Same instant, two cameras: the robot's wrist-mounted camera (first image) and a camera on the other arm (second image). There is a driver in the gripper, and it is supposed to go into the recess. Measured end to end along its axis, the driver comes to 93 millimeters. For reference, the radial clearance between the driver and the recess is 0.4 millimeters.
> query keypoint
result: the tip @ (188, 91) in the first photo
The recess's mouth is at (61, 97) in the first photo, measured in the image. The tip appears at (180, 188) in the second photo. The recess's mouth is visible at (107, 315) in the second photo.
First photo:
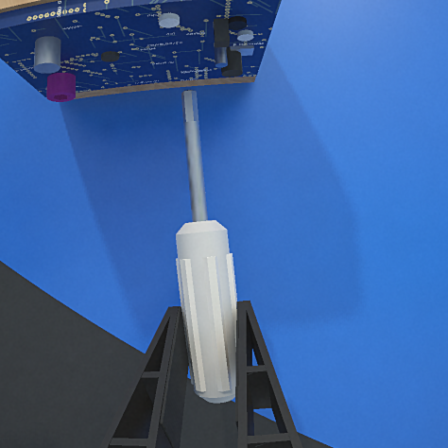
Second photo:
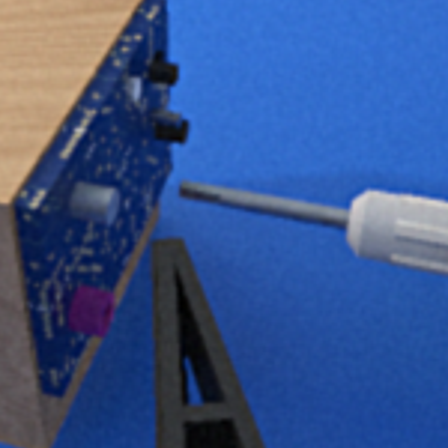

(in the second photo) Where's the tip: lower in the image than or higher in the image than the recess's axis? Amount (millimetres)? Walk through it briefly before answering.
Tip at (180, 188), recess at (107, 315)
Gap along the axis ≈ 3.2 mm
Pushed straight in, it lands at (167, 186)
Its miss has a component of 138.4 px up in the image
Scale that way ≈ 4.61 px/mm
Offset = 138.4 / 4.61 = 30.0 mm
=> 30.0 mm higher

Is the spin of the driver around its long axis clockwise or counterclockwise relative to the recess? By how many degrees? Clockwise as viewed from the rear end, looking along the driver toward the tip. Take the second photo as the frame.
Unclear from this view: somewhere between 1 degree counterclockwise and 30 degrees counterclockwise. A closer look or another angle would help.

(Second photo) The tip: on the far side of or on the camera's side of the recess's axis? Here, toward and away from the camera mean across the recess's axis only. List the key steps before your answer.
The second photo: tip at (180, 188), recess at (107, 315)
The first photo: tip at (188, 91), recess at (61, 97)
Let g be the gap along the axis, d the offset away from the second photo's camera, and s the offset downward in the second photo
s ≈ -30.1 mm
In the second photo it looks 9.9 mm out along the axis: 0.96 g + 0.27 d + 0.02 s = 9.9
In the first photo it looks 38.0 mm across the axis (right is positive): 0.88 d - 0.47 s = 38.0
Solving: g = 3.3 mm, d = 27.1 mm
=> Far side

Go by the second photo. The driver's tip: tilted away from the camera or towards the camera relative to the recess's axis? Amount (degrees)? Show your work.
If it were straight, the driver would be seen about 77° from end-on
It's seen about 77° from end-on
Its rear end leans 77 - 77 = 0°
=> 0 degrees
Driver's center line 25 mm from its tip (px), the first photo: (195, 172)
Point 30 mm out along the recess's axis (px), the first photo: (63, 191)
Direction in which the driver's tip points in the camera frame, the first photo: [-0.10, -0.99, 0.01]
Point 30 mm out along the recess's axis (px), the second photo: (249, 349)
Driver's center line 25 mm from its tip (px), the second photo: (286, 208)
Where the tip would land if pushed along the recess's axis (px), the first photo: (188, 81)
